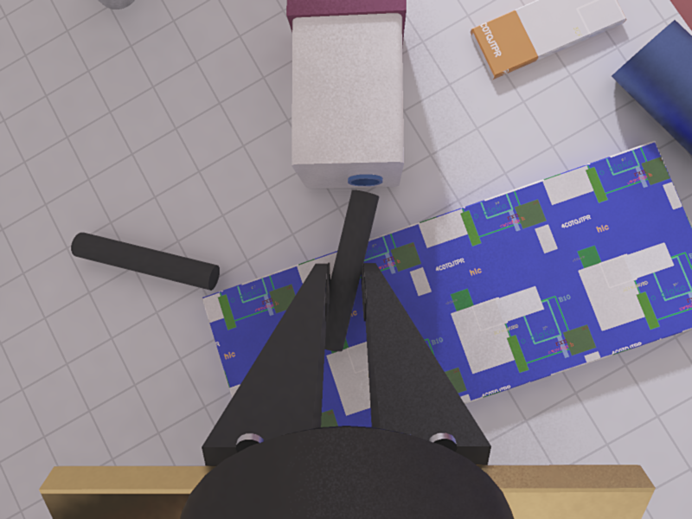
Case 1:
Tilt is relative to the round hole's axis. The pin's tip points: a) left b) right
b

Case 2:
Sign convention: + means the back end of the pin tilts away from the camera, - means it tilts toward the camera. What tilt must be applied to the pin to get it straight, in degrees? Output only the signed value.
-5

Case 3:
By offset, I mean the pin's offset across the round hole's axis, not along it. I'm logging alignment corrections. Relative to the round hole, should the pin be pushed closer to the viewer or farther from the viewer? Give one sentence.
It should be pushed farther from the viewer.

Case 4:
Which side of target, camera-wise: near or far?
Near.

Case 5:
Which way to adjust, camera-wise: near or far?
Far.
